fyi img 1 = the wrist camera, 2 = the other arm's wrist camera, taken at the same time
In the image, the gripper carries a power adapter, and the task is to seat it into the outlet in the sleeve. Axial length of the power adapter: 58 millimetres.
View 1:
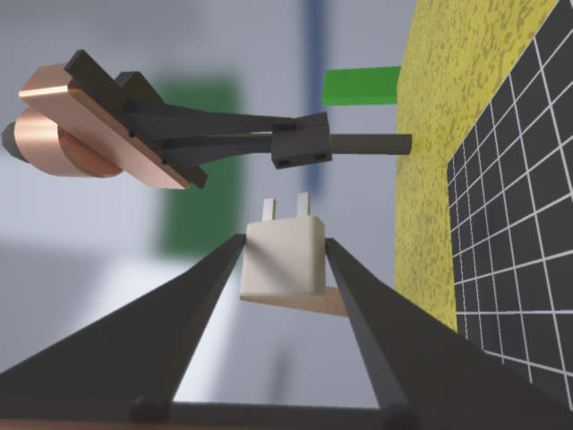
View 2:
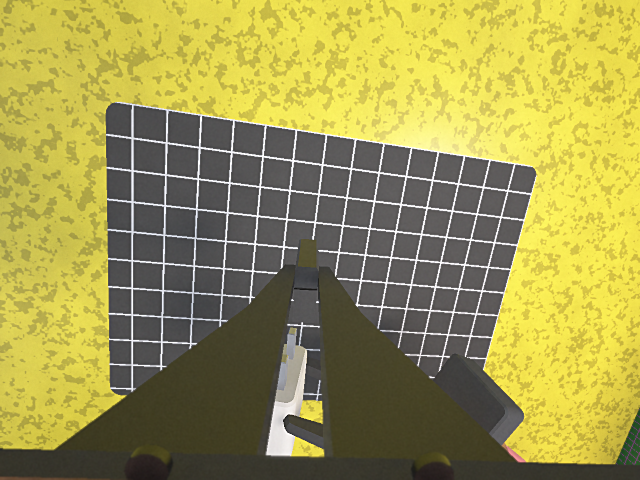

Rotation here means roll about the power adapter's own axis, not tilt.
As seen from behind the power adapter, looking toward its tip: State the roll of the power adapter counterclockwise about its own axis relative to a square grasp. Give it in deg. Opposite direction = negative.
+24.5
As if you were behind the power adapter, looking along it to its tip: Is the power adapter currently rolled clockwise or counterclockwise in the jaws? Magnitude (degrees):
counterclockwise, 24.5°
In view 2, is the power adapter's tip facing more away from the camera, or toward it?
toward
